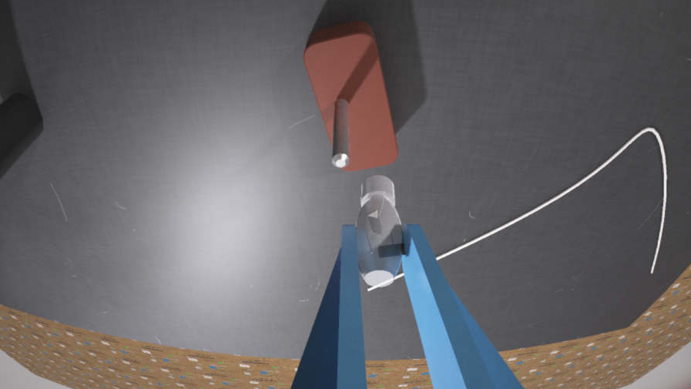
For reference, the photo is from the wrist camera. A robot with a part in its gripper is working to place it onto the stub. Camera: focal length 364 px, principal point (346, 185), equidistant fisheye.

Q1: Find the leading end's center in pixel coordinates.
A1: (377, 187)
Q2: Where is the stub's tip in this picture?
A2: (340, 163)
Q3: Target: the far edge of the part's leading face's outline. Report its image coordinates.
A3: (377, 199)
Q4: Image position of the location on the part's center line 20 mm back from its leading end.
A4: (378, 223)
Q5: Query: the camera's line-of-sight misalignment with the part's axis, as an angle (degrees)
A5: 41
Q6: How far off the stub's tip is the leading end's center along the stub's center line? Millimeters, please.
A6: 5.3 mm
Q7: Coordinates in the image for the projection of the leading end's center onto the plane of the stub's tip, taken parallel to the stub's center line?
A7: (376, 178)
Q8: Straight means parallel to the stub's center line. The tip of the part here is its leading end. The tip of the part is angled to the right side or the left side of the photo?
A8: It is angled to the right side.
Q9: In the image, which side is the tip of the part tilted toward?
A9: Right
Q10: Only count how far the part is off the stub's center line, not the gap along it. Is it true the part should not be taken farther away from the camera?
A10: Yes
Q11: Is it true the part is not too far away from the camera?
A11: No
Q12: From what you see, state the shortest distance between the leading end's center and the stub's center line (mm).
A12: 16.8
